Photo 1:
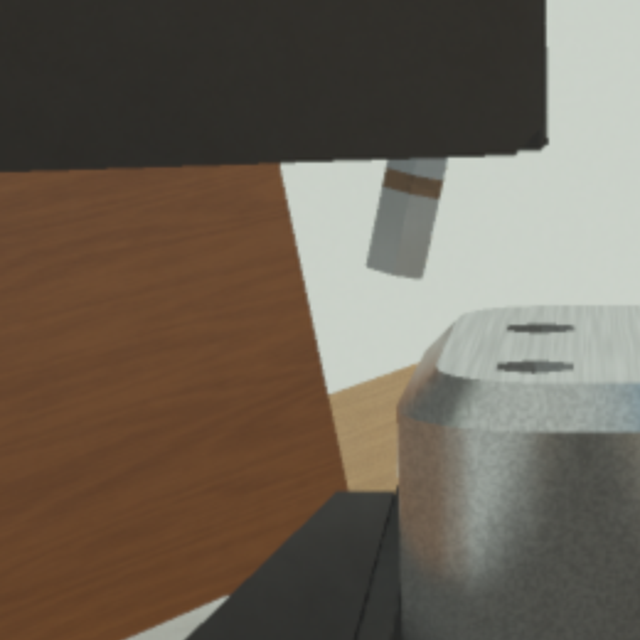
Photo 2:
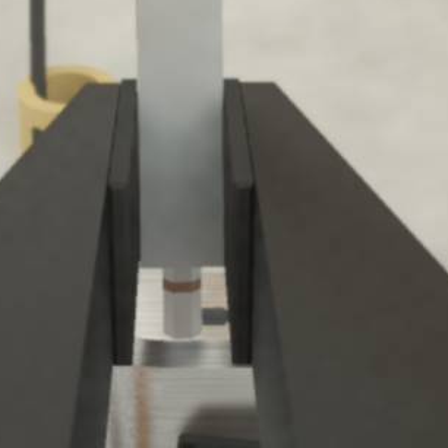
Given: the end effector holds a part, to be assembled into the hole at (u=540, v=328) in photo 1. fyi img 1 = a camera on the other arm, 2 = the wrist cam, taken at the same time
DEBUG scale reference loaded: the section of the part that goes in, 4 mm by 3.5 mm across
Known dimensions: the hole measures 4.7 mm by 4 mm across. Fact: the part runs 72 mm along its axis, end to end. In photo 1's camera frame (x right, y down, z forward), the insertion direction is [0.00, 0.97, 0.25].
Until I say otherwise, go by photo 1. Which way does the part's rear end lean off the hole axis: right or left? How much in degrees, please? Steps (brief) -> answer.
Tip at x=394, y=272
10 mm back along its center line: x=428, y=107
If it were straight, that would be at x=390, y=102
The difference has a component of 38.2 px right
At about 16.93 px/mm, that's 38.2 / 16.93 = 2.3 mm
Its rear end leans asin(2.3 / 10) = 13° that way, so its tip points left
Answer: right, 13°

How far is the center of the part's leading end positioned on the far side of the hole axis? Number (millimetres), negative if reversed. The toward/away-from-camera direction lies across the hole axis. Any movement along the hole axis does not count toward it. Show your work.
Photo 1: tip at x=394, y=272, hole at x=540, y=328
Photo 2: tip at x=182, y=334, hole at x=213, y=316
Let g be the gap along the axis, d the offset away from photo 1's camera, and s the offset to the right in photo 1
s ≈ -8.7 mm
In photo 1 it looks 3.4 mm out along the axis: 0.99 g + 0.13 d = 3.4
In photo 2 it looks -3.2 mm across the axis (right is positive): -1.0 d - 0.07 s = -3.2
Solving: g = 2.9 mm, d = 3.8 mm
Answer: 3.8

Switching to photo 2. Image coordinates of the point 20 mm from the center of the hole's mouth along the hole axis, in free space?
x=213, y=151

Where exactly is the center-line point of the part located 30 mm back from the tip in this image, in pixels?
x=179, y=48

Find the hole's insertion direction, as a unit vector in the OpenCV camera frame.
[0.00, 0.94, 0.33]

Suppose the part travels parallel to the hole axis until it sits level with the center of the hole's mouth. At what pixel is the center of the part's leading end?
x=182, y=358

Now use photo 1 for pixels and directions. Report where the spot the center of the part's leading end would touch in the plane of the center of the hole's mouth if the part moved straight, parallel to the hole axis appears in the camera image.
x=395, y=321
